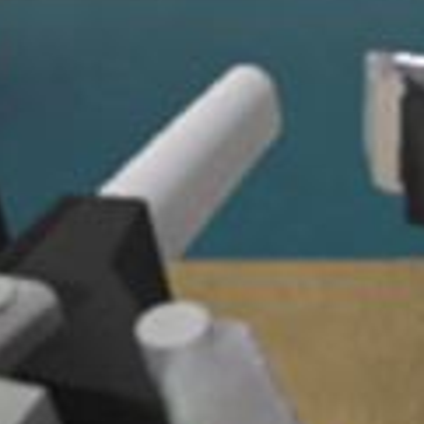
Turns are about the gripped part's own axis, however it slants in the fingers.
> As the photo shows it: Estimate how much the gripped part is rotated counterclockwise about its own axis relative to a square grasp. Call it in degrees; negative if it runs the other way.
3
